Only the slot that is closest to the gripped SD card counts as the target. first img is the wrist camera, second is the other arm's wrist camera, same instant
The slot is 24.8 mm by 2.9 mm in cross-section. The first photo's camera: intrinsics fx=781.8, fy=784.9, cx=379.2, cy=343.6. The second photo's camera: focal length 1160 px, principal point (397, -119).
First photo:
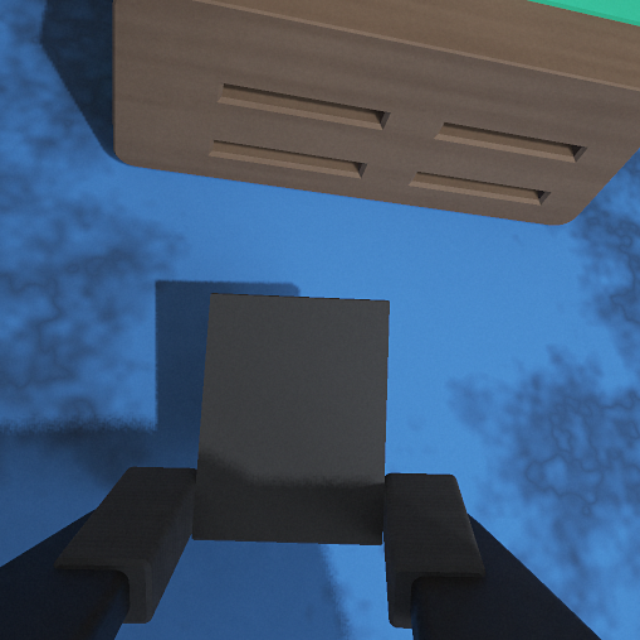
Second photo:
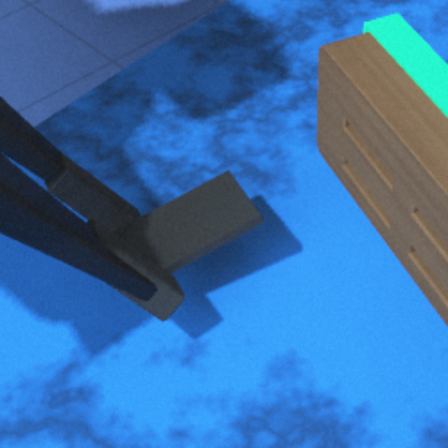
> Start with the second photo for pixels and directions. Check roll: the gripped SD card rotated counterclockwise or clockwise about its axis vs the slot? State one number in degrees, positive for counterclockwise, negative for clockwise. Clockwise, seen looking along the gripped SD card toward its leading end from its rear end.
+15
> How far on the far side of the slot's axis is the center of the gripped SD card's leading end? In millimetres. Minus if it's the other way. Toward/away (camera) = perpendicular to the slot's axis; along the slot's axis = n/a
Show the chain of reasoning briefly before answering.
The second photo: leading end at (245, 194), slot at (366, 152)
The first photo: leading end at (301, 298), slot at (305, 107)
Let g be the gap along the axis, d the offset away from the second photo's camera, and s the offset downward in the second photo
s ≈ 0.2 mm
In the second photo it looks 30.3 mm out along the axis: 0.92 g + 0.38 d = 30.3
In the first photo it looks -0.7 mm across the axis (right is positive): -0.84 d + 0.54 s = -0.7
Solving: g = 32.5 mm, d = 1.0 mm
Answer: +1.0
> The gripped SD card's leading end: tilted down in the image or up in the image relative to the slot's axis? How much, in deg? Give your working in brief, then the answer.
Leading end at (245, 194)
20 mm back along its center line: (168, 237)
If it were straight, that would be at (165, 222)
The difference has a component of 14.8 px down in the image
At about 4.44 px/mm, that's 14.8 / 4.44 = 3.3 mm
Its rear end leans asin(3.3 / 20) = 9° that way, so its leading end points up in the image
Answer: Up, 9°
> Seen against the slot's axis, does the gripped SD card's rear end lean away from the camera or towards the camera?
Away
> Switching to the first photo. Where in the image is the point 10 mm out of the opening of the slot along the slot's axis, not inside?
(305, 160)
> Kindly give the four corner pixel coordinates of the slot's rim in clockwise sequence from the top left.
(223, 86), (385, 114), (380, 127), (221, 100)
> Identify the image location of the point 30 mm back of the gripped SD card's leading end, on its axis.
(288, 526)
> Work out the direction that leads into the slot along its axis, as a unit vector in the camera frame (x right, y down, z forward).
[-0.05, -0.91, 0.42]
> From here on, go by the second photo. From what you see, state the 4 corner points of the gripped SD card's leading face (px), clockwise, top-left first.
(228, 169), (261, 214), (264, 222), (231, 176)
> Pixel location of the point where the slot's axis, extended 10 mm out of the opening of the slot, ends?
(331, 164)
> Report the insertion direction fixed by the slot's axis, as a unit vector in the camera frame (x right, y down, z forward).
[0.87, -0.20, 0.46]
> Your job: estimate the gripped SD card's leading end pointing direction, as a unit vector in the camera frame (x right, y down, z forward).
[0.85, -0.40, 0.33]
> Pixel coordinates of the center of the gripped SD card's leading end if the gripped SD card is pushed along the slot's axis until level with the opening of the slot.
(365, 153)
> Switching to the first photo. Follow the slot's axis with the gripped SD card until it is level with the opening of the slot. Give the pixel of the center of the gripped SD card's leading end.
(300, 110)
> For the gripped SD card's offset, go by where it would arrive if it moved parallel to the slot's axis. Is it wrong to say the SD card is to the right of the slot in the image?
Yes
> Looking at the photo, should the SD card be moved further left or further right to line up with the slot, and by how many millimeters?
Further right, 0.7 mm
